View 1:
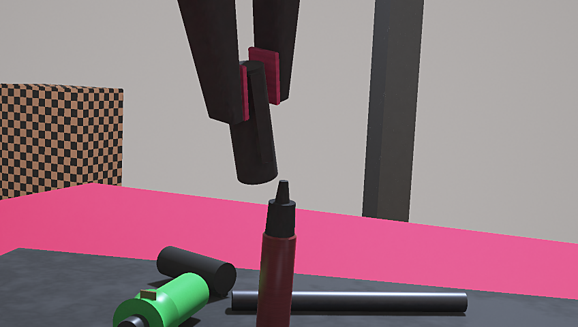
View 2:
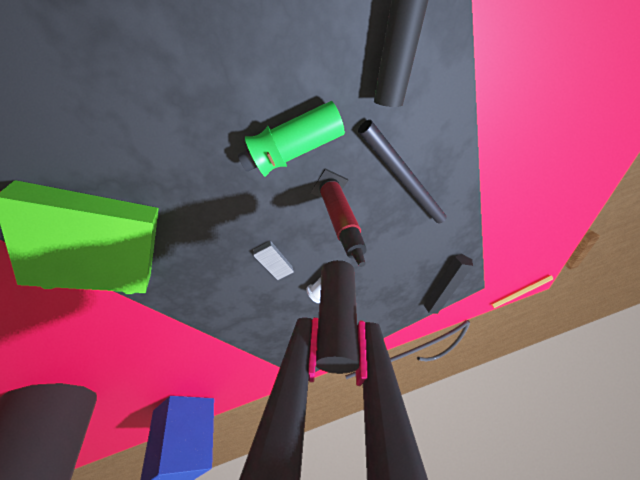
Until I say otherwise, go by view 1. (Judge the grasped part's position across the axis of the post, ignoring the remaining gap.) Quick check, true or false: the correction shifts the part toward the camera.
False
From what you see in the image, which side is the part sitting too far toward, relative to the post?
The left
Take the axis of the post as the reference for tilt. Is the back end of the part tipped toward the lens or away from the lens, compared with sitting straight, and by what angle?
Toward the lens, 12°
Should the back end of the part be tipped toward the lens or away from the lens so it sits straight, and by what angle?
Away from the lens, 12°
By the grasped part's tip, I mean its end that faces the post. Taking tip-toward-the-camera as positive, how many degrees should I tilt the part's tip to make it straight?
12 degrees
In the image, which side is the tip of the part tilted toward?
Right
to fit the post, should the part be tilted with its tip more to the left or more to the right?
left
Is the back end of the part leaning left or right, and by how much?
Left, 11°
